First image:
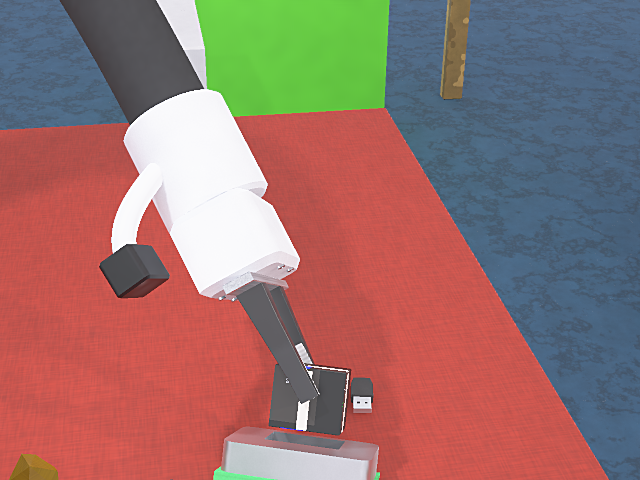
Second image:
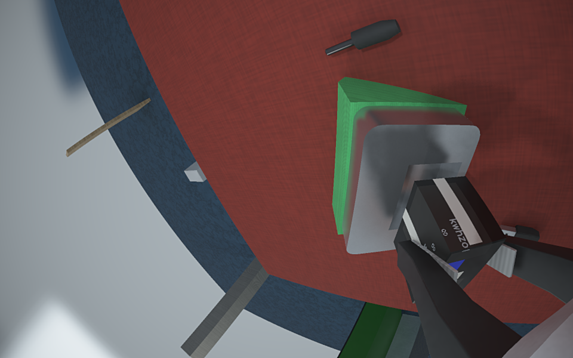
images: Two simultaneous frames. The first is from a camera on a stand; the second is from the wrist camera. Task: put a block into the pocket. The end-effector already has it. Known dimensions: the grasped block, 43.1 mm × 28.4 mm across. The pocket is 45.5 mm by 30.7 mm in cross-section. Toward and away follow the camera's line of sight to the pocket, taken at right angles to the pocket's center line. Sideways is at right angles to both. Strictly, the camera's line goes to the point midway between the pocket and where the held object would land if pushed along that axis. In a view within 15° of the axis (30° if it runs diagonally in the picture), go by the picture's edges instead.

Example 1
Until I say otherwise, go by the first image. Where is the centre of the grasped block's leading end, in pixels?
(307, 427)

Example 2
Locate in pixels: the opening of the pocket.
(305, 440)

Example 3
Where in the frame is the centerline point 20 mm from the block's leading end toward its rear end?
(310, 394)

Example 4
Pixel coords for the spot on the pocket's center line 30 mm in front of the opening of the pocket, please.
(310, 391)

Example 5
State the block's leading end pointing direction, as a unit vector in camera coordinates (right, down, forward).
[-0.11, 0.99, -0.03]

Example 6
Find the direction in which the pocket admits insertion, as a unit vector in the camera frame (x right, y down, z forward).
[-0.11, 0.99, -0.03]

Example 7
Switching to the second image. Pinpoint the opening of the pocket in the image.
(424, 199)

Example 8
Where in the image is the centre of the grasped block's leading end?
(428, 211)

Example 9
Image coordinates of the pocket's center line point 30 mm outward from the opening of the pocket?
(447, 246)

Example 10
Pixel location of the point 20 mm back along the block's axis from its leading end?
(443, 243)

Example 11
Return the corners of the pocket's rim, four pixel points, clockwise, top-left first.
(408, 165), (462, 162), (434, 224), (388, 230)

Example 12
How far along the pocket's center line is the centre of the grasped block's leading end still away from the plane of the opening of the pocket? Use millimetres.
8 mm

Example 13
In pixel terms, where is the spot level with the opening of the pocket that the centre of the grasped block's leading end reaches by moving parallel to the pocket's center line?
(422, 199)

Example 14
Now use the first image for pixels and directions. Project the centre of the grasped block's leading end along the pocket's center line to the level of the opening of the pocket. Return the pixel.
(305, 440)

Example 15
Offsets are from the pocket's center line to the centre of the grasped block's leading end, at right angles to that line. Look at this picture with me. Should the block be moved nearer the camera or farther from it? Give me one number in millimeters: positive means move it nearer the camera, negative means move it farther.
-1 mm

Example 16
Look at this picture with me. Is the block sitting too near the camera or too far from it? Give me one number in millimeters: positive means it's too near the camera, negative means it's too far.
+1 mm

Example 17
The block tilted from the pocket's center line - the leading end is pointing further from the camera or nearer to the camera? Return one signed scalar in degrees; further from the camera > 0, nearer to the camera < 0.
0

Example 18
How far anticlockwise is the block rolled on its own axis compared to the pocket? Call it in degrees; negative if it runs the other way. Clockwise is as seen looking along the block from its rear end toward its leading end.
1
